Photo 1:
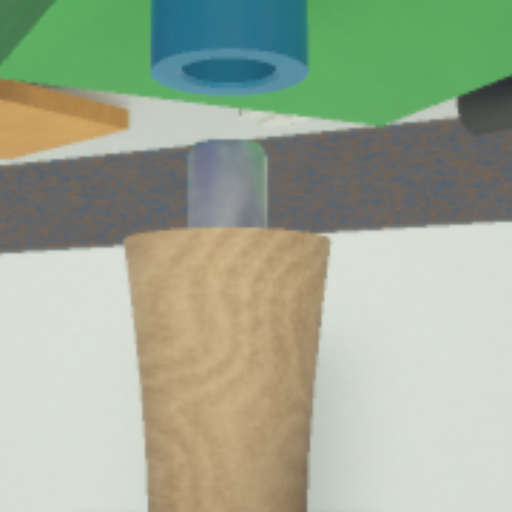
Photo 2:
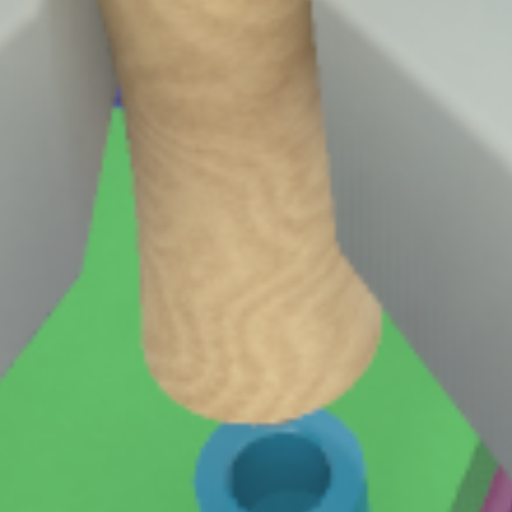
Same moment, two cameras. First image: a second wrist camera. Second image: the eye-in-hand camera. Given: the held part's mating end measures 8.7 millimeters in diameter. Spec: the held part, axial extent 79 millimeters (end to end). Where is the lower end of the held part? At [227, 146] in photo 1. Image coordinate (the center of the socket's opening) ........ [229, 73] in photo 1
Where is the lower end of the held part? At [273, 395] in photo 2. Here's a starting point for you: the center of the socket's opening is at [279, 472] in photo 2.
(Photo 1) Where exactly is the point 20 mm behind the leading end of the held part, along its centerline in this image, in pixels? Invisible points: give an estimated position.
[227, 328]
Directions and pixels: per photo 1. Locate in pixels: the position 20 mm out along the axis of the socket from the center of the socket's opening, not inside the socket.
[229, 260]
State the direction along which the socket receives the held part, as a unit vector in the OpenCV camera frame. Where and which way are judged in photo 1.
[0.00, -1.00, 0.10]
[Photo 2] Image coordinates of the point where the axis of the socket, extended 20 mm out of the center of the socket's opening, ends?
[257, 343]
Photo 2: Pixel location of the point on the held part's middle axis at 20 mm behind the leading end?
[250, 256]
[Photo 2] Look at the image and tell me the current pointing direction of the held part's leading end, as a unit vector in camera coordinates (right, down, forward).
[0.10, 0.77, 0.64]
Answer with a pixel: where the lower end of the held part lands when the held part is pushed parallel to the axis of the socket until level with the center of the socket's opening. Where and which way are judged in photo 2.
[280, 437]
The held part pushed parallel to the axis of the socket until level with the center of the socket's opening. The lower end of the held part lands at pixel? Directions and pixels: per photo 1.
[227, 84]
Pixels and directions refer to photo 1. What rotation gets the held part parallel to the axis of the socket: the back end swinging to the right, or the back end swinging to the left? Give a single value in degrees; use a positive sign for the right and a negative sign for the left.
0
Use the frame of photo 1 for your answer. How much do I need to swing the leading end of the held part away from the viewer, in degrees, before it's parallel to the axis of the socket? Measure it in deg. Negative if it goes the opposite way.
1
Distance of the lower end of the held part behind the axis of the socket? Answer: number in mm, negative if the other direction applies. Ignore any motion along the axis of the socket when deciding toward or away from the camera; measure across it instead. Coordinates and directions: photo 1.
4.1
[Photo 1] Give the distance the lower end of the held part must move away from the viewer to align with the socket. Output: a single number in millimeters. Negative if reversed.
-4.1
